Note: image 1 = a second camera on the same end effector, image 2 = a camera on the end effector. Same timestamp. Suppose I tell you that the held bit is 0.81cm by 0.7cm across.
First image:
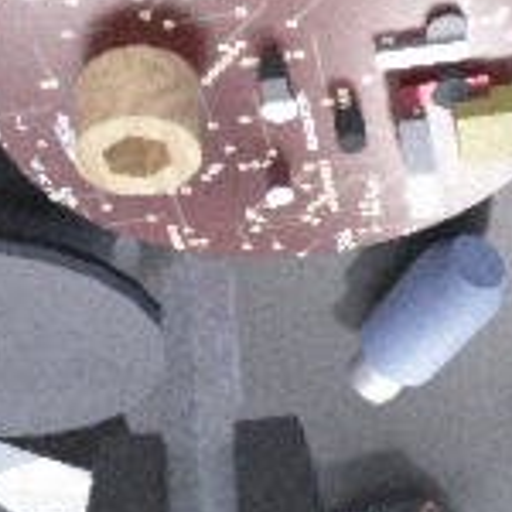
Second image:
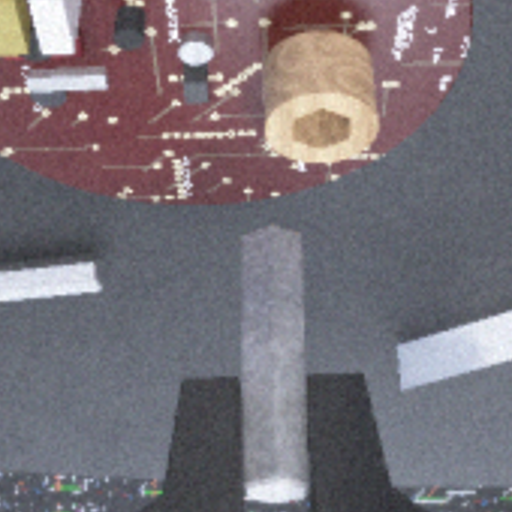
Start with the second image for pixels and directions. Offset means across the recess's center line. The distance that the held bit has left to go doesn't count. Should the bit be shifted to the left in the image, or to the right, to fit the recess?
It should be shifted to the right.
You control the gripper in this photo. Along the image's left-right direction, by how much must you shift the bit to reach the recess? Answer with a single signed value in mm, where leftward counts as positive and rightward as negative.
-6.9 mm
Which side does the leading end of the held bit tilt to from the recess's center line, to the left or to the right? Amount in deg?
1.0° right
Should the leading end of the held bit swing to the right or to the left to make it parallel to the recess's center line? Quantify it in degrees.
1.0° left
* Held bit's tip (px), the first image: [197, 271]
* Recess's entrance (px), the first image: [137, 157]
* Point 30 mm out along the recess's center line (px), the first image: [135, 390]
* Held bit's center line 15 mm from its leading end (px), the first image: [203, 397]
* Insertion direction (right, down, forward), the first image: [-0.06, -0.85, 0.53]
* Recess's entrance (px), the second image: [321, 129]
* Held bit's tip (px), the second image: [272, 240]
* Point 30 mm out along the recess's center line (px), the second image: [335, 335]
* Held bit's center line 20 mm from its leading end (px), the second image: [274, 391]
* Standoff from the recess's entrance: 0.0168 m
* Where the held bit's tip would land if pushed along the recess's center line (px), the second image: [269, 131]
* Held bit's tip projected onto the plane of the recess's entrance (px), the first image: [194, 147]
